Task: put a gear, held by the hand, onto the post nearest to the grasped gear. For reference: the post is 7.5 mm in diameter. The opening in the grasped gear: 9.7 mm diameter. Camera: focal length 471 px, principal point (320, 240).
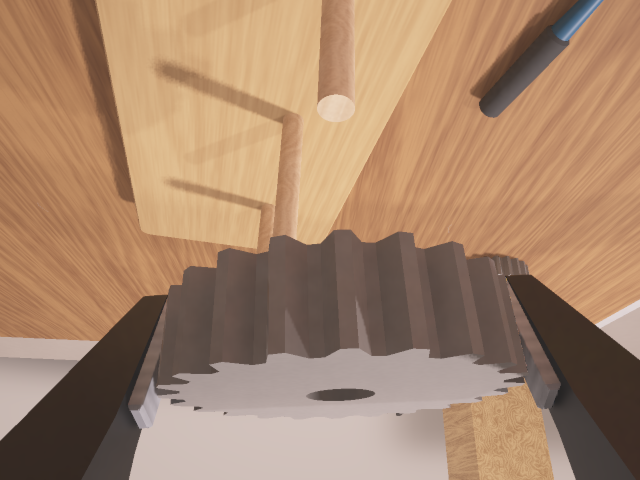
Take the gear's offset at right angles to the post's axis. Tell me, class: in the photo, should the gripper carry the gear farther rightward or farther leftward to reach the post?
It should carry it farther leftward.

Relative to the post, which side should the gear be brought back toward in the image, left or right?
Left

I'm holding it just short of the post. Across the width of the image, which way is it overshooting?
To the right.

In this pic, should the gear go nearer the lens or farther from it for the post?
Farther

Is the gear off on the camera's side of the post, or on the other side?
the camera's side

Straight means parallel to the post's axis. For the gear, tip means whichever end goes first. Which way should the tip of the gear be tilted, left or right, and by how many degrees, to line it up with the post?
Right, 4 degrees

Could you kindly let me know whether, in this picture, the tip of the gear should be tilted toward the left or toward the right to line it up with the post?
The tip should be tilted toward the right.
